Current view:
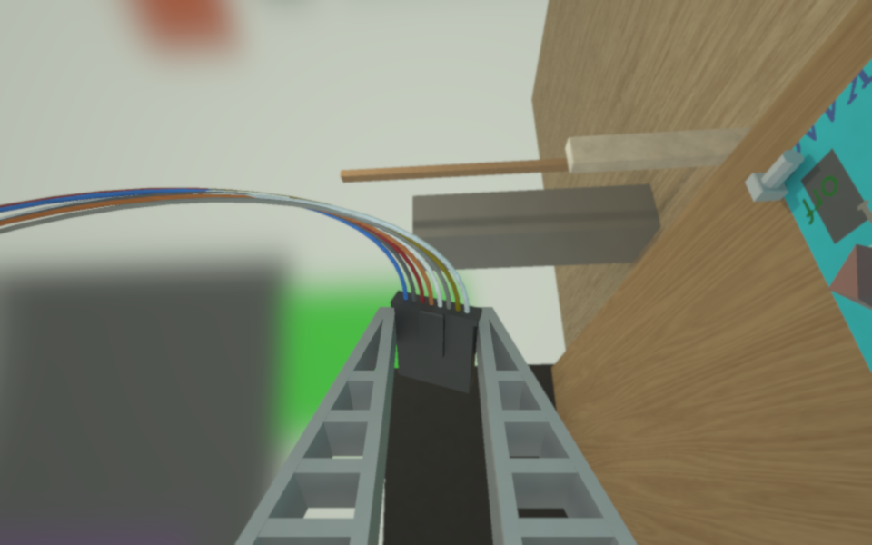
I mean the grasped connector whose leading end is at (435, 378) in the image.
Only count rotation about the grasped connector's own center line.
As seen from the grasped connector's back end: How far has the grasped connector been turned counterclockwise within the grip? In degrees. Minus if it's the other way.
-19
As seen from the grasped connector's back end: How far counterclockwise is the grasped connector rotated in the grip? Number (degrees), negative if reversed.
-19
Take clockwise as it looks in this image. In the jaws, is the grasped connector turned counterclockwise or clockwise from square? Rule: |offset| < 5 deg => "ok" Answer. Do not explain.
Clockwise
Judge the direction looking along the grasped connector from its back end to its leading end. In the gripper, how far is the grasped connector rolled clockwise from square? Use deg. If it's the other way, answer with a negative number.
19
